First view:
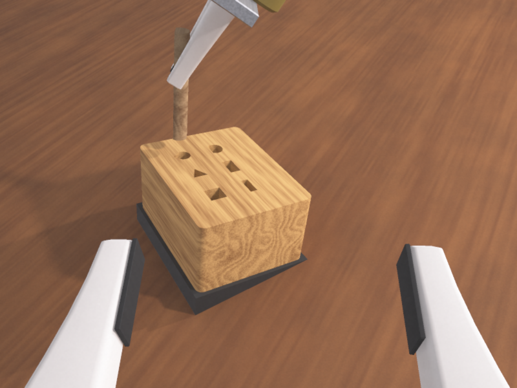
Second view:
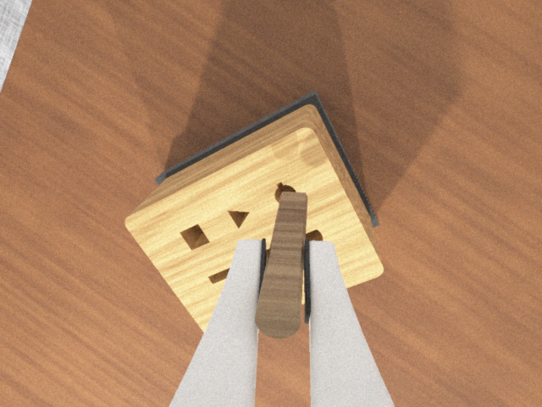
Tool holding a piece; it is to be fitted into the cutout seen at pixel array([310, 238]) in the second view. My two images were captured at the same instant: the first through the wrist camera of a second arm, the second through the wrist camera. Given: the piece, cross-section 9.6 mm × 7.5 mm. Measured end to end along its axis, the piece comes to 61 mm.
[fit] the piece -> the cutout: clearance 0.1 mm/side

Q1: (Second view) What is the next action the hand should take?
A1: Turn the piece 29 degrees anticlockwise, as seen from its tail end. Move the piece 0.7 cm to the right and 2.1 cm further from the camera. Then guide it straight in.
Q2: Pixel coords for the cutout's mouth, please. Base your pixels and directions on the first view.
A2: [214, 148]
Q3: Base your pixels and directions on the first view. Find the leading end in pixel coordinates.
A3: [178, 136]
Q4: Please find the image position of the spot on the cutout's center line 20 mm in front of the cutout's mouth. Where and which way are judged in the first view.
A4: [216, 119]
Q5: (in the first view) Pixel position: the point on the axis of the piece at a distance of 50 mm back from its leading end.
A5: [180, 52]
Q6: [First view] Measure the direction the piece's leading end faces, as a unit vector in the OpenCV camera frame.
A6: [-0.10, 0.82, 0.57]
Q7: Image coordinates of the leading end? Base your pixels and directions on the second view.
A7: [294, 199]
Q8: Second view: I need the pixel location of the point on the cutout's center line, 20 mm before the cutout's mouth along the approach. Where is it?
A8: [308, 267]
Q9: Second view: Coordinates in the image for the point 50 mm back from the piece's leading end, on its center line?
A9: [282, 287]
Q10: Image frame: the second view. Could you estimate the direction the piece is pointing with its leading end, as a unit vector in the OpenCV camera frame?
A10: [0.11, -0.42, 0.90]
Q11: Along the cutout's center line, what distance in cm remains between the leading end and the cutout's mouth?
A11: 1.0 cm
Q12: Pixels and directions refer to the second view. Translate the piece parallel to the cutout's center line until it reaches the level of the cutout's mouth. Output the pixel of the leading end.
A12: [295, 188]
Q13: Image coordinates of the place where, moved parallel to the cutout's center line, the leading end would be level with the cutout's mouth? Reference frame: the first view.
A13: [178, 151]
